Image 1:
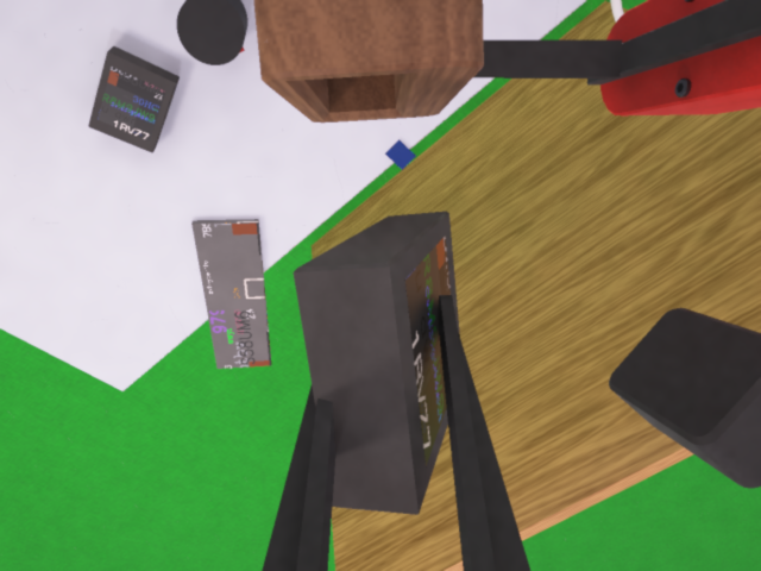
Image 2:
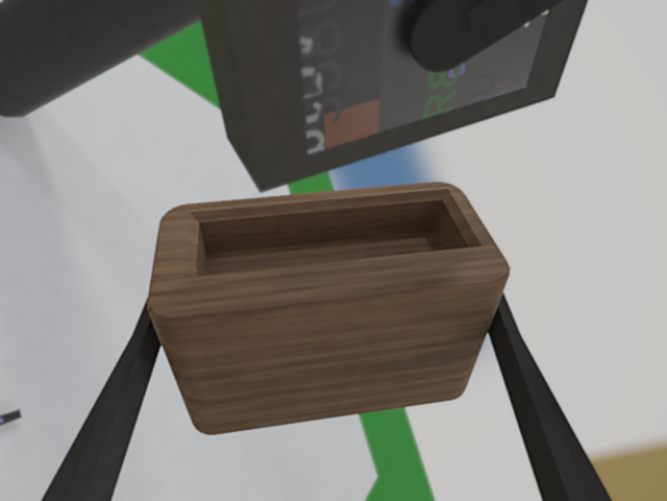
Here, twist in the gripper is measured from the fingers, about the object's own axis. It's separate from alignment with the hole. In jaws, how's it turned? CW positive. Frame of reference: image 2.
-15°
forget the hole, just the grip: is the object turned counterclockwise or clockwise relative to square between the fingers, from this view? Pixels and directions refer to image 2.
counterclockwise
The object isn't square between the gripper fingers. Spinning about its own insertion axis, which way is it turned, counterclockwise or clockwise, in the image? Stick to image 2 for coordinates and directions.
counterclockwise
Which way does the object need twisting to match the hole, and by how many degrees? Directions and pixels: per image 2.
Clockwise, 17°
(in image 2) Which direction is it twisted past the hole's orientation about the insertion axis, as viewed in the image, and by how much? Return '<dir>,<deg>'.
counterclockwise,17
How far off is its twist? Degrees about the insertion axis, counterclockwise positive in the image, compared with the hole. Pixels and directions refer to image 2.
+17
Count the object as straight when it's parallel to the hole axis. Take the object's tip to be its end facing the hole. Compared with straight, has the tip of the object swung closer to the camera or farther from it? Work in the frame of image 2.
farther
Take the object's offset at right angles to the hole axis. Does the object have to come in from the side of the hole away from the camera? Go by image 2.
No
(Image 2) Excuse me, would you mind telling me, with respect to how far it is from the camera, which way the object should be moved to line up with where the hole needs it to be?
Farther from the camera
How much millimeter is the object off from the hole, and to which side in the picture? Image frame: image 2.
12.0 mm to the right
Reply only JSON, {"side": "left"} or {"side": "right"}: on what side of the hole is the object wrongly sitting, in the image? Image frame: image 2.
{"side": "right"}
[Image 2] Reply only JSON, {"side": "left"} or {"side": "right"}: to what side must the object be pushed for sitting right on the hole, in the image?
{"side": "left"}
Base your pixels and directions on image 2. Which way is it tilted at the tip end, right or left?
right
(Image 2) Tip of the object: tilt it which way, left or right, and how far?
2° to the left
